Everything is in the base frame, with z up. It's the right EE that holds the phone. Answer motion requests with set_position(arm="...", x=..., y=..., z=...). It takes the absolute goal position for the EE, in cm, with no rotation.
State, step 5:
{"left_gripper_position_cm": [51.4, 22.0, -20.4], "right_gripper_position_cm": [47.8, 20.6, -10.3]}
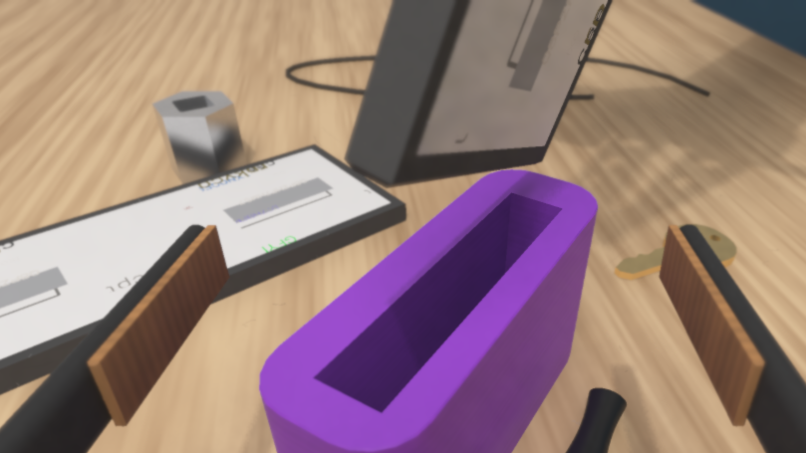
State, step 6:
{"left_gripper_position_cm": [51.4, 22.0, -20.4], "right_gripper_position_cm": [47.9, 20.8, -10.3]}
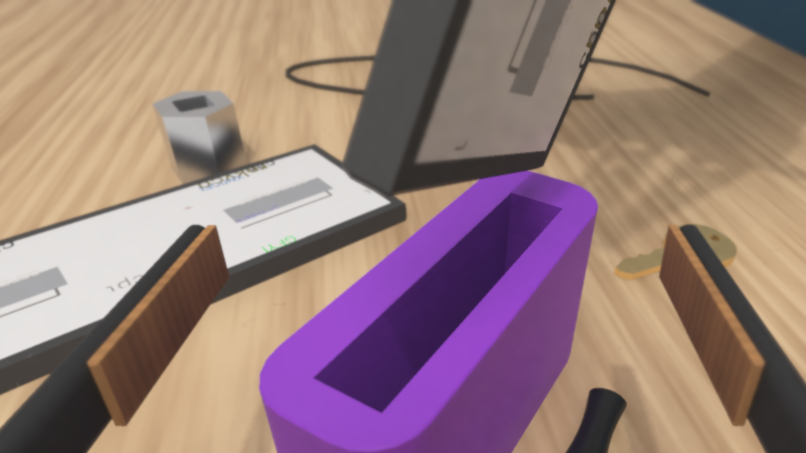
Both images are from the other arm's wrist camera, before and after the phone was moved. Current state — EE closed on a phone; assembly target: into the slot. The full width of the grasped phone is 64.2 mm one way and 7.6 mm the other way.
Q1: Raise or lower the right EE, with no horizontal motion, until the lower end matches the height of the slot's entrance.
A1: set_position(arm="right", x=47.9, y=20.8, z=-12.6)
